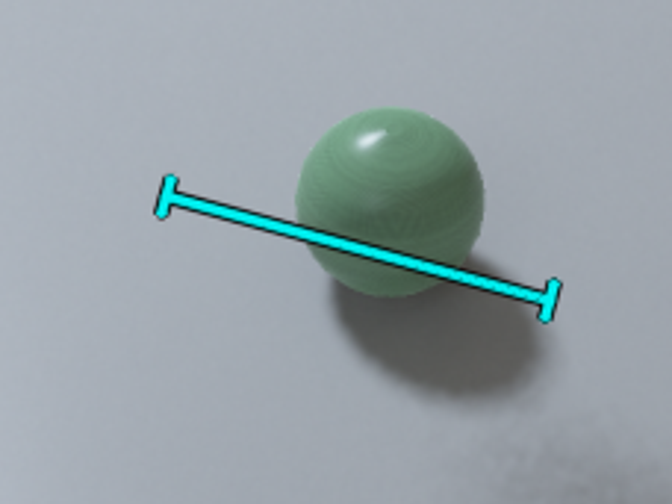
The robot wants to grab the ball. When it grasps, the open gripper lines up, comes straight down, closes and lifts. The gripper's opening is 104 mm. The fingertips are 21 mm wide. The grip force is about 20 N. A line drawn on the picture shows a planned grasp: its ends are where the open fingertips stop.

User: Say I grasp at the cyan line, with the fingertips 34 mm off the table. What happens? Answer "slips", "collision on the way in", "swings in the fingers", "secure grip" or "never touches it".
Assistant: slips
